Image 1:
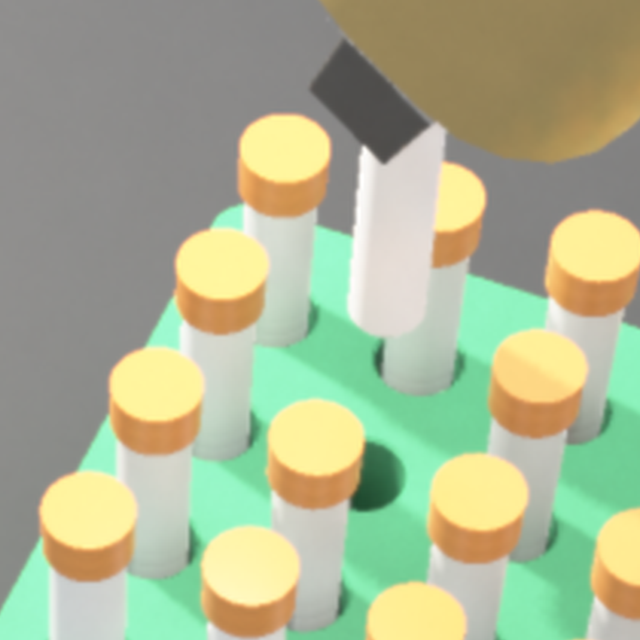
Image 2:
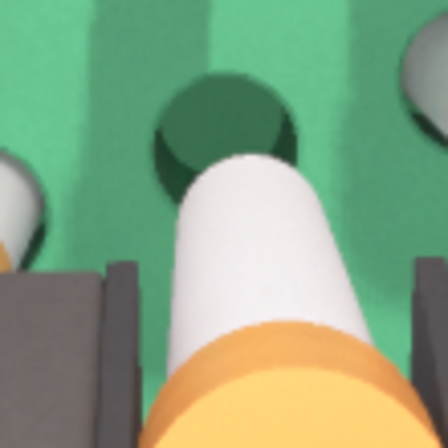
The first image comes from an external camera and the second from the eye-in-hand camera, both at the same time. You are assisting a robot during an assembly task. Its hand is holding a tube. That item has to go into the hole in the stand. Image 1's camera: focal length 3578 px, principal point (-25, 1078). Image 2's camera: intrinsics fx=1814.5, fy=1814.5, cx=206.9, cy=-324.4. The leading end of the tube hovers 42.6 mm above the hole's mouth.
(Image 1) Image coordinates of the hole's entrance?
(361, 473)
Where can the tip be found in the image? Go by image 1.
(386, 311)
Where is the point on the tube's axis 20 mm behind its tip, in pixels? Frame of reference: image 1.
(394, 229)
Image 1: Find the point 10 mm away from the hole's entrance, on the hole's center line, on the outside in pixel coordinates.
(365, 438)
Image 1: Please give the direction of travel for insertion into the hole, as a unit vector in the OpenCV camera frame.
[0.02, 0.48, 0.87]
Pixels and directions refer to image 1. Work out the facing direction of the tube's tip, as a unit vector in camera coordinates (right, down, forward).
[0.03, 0.48, 0.87]
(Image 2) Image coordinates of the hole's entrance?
(225, 151)
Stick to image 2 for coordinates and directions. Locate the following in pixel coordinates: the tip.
(251, 229)
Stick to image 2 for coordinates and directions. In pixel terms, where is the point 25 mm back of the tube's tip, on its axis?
(260, 292)
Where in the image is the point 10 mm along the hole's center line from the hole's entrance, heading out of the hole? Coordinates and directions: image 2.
(227, 165)
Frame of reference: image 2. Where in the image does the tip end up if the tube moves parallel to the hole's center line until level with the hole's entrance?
(238, 155)
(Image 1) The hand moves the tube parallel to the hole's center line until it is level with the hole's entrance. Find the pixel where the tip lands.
(368, 470)
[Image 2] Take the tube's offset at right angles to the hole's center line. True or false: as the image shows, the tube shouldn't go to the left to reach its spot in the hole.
False
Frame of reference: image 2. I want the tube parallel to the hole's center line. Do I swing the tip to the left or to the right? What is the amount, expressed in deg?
0.3 degrees left
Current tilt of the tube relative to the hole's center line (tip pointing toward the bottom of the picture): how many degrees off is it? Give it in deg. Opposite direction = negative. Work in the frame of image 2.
+0.3
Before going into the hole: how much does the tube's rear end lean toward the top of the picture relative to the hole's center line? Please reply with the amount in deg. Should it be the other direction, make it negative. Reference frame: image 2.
+0.3
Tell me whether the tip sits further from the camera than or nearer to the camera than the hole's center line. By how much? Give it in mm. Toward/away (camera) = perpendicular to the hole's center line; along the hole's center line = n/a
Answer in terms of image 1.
1.0 mm further
